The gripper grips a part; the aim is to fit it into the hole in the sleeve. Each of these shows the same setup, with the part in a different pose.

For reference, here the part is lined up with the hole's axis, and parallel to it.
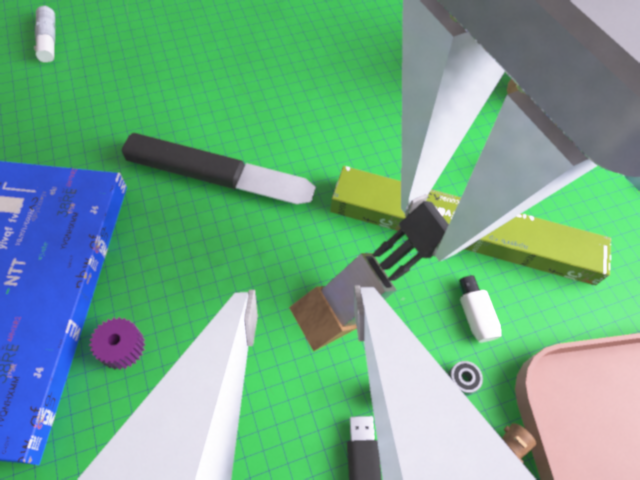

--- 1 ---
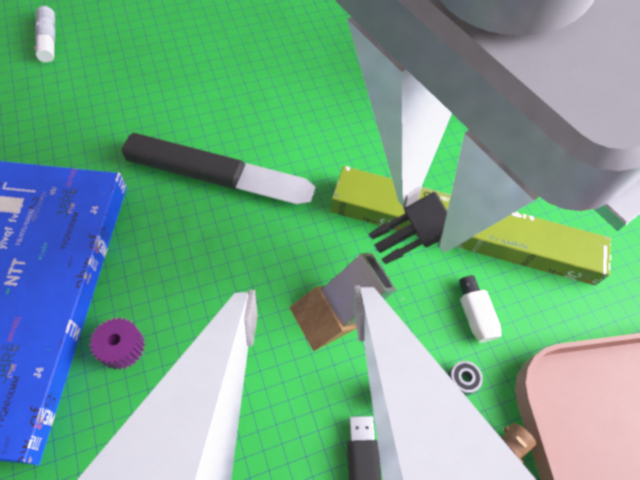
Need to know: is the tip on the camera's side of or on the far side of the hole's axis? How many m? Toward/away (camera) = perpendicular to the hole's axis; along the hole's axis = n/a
Camera's side, 0.001 m

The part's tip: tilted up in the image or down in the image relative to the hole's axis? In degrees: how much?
Up, 13°

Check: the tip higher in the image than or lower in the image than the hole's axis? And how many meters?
Higher, 0.010 m

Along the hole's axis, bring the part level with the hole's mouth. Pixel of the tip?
(366, 258)

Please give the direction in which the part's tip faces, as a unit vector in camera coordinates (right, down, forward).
[-0.86, 0.49, 0.18]

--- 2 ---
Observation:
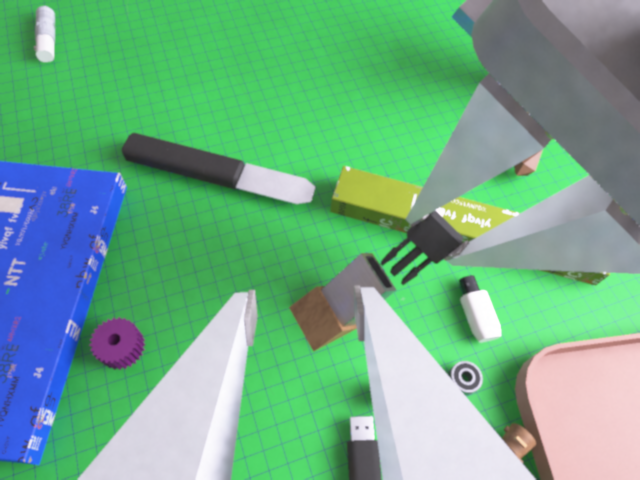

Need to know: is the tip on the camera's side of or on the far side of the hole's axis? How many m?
Far side, 0.013 m

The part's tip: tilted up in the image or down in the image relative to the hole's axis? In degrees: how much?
0°

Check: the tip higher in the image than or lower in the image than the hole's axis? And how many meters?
Lower, 0.005 m

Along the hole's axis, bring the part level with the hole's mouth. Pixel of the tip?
(392, 272)

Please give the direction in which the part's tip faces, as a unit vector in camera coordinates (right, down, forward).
[-0.63, 0.62, 0.46]
